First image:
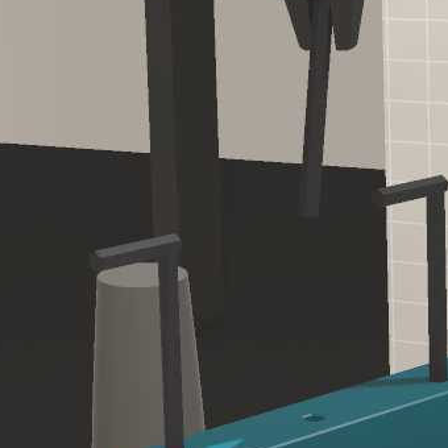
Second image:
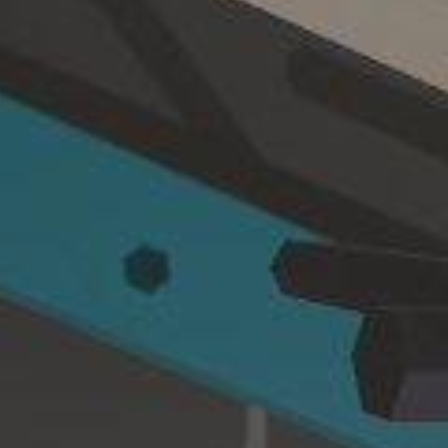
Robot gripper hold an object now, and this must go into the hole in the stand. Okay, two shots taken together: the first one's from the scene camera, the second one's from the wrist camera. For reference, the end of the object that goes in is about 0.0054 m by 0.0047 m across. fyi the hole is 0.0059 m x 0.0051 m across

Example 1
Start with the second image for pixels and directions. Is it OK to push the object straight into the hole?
Not yet. Tilt the object's rear end 4° to the left and 4° toward the top of the picture, pivoting on its leading end. Twist it 22° clockwise, as seen from its rear end. Then guide it straight in.
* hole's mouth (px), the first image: [314, 417]
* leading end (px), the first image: [308, 216]
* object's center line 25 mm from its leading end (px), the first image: [315, 124]
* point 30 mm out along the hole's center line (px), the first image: [311, 311]
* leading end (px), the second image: [298, 267]
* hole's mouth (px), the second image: [146, 268]
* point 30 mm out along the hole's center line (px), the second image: [213, 268]
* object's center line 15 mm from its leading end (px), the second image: [375, 281]
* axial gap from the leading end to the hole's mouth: 56 mm
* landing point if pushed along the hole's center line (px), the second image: [146, 267]
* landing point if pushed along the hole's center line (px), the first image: [313, 417]
